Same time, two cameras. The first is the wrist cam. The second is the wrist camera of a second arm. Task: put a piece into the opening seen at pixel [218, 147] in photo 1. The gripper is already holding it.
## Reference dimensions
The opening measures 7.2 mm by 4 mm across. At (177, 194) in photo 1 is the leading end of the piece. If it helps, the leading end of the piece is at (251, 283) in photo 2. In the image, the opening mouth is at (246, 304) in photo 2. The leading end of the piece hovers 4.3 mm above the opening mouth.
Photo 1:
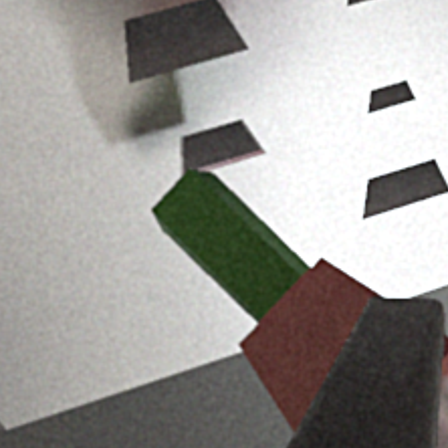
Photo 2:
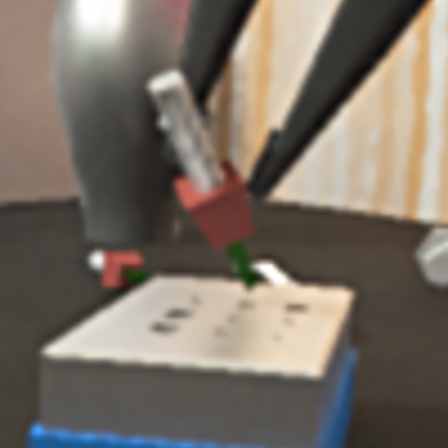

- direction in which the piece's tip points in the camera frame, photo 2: [0.32, 0.69, 0.65]
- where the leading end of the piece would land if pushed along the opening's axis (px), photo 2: (250, 301)
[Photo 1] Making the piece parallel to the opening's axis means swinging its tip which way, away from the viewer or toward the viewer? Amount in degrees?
20.0° away
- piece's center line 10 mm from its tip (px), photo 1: (259, 273)
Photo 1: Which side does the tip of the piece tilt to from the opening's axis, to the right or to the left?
left
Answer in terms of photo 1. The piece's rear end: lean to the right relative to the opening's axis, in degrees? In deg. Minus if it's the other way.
24.9
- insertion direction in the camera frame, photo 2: [-0.05, 0.94, 0.35]
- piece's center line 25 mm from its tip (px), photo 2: (213, 193)
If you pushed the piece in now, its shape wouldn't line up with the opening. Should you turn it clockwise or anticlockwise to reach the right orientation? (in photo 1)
Turn it clockwise.
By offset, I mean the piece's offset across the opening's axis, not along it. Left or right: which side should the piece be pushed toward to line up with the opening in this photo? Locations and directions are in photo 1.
right
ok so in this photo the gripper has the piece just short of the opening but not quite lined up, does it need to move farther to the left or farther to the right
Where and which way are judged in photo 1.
farther to the right
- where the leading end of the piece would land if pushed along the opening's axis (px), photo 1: (166, 160)
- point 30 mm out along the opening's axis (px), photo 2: (252, 173)
